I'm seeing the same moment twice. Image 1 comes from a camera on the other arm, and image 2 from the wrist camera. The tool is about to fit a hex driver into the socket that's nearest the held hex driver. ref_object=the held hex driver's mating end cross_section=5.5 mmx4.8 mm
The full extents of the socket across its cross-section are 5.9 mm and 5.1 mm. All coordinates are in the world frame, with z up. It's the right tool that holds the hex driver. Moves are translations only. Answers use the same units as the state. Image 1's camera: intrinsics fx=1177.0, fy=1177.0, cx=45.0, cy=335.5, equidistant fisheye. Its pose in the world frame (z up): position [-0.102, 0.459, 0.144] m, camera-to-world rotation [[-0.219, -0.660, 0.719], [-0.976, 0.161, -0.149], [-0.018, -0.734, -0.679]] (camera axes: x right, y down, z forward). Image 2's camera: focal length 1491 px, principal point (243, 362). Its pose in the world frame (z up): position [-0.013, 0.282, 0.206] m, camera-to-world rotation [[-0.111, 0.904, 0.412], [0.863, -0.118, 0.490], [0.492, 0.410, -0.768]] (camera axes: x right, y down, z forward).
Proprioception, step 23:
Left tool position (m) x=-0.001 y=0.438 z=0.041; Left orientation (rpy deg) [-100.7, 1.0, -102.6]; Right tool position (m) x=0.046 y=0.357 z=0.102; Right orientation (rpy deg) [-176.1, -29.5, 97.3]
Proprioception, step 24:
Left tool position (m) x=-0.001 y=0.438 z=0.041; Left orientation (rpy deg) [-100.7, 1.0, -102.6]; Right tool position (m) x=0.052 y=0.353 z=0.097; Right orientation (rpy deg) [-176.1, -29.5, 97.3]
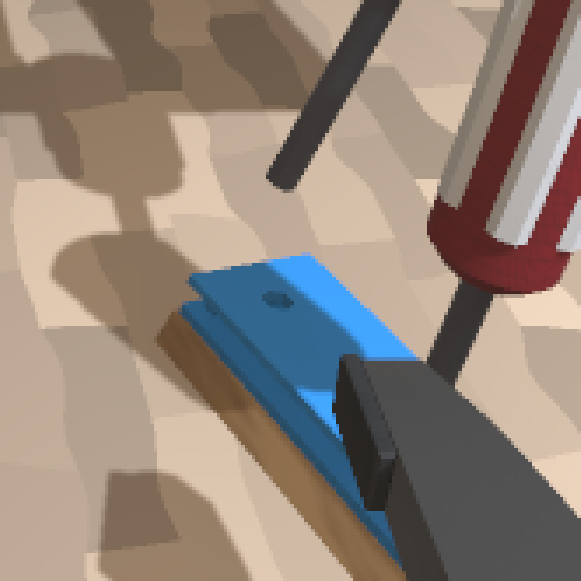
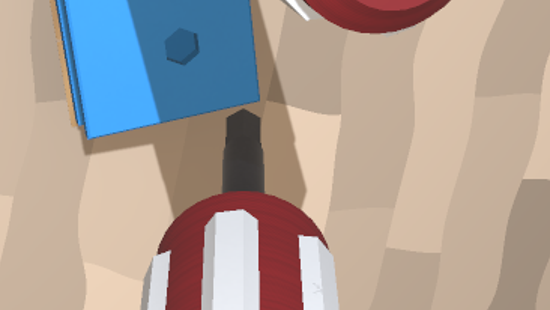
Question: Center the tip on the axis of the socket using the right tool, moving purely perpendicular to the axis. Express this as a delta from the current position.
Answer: x=-0.005 y=-0.004 z=0.000

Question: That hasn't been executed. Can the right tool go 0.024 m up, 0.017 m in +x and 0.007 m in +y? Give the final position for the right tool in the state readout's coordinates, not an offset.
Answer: x=0.069 y=0.360 z=0.121
